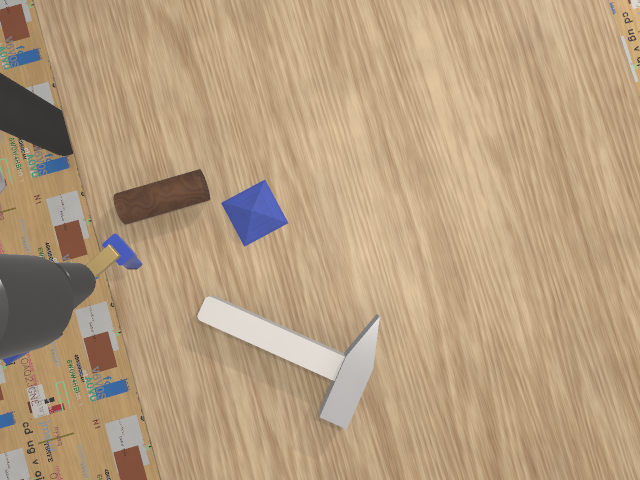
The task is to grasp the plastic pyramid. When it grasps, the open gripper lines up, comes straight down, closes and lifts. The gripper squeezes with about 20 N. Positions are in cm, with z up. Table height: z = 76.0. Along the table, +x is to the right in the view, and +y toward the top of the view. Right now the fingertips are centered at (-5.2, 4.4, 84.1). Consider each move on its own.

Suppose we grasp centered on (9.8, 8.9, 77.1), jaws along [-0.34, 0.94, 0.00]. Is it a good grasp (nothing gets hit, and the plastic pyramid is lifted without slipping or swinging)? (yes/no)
no

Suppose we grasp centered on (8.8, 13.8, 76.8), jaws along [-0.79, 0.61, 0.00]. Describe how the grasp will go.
It slips out of the fingers as they lift.
